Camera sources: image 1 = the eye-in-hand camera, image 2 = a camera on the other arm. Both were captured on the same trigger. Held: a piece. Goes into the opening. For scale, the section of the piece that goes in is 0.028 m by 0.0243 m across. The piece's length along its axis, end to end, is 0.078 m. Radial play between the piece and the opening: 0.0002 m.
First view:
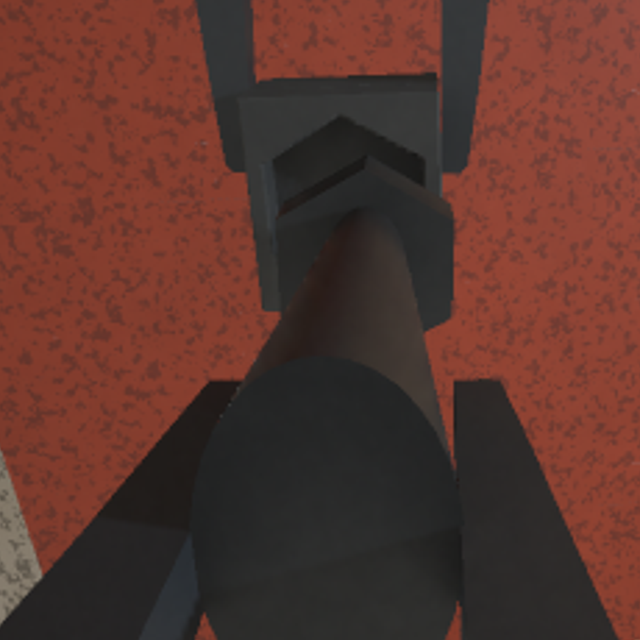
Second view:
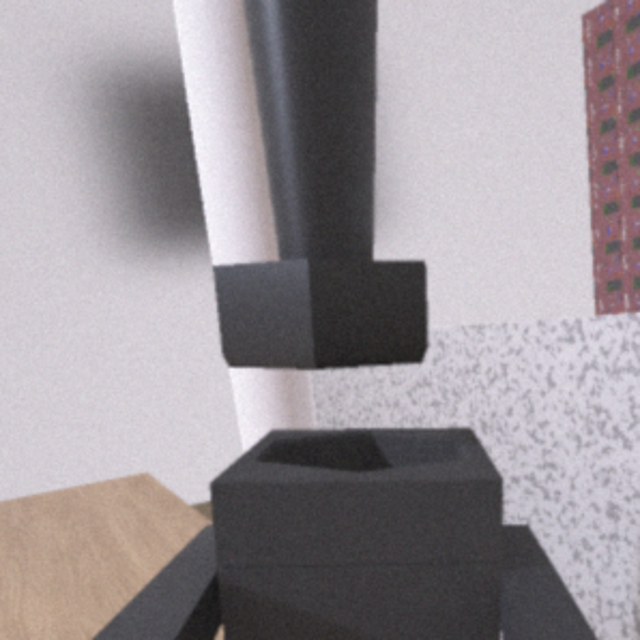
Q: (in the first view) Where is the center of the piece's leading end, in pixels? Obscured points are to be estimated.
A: [369, 246]
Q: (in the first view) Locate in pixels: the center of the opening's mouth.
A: [346, 207]
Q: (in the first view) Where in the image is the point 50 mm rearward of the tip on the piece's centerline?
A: [350, 387]
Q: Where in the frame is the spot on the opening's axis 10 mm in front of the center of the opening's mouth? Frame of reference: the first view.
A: [341, 224]
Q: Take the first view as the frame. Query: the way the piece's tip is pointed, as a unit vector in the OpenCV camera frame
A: [-0.04, -0.40, 0.92]
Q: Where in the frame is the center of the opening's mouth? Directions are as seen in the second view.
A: [366, 448]
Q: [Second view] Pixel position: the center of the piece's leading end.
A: [333, 361]
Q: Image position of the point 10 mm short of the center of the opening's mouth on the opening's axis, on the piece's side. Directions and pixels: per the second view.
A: [363, 368]
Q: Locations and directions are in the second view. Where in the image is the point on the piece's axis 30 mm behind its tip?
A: [317, 99]
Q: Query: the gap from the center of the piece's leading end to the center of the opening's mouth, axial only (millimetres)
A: 11 mm
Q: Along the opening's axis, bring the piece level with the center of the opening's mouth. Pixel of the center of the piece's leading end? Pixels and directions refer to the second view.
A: [337, 444]
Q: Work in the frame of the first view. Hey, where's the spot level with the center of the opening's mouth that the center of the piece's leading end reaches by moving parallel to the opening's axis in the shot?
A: [372, 226]
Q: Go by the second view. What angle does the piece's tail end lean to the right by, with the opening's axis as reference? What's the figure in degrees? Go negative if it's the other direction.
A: -1.1
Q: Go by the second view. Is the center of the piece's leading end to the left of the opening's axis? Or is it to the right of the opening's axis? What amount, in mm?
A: Left, 4 mm
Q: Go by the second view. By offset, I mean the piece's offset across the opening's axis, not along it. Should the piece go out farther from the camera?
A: No
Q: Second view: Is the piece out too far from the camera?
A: Yes
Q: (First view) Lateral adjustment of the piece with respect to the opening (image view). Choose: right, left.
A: Left
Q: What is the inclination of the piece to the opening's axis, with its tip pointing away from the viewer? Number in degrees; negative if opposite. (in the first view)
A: 1.0
